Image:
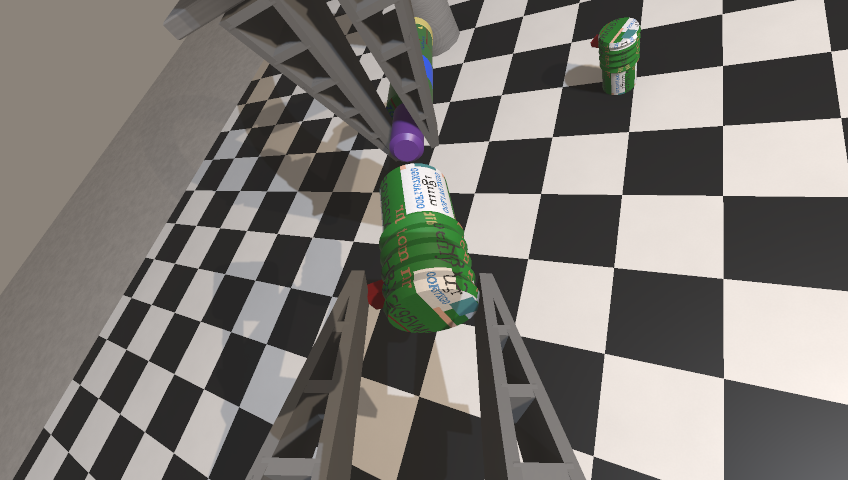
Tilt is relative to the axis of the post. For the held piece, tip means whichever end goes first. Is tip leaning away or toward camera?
toward
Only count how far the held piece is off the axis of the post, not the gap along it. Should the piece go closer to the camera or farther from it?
Farther
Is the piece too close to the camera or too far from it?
Too close
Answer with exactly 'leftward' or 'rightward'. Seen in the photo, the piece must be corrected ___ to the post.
leftward
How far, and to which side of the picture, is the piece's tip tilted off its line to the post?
8° to the left
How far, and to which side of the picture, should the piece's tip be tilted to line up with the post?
8° to the right
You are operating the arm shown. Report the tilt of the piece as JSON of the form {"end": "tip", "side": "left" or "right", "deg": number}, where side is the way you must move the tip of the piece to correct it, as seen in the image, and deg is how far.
{"end": "tip", "side": "right", "deg": 8}
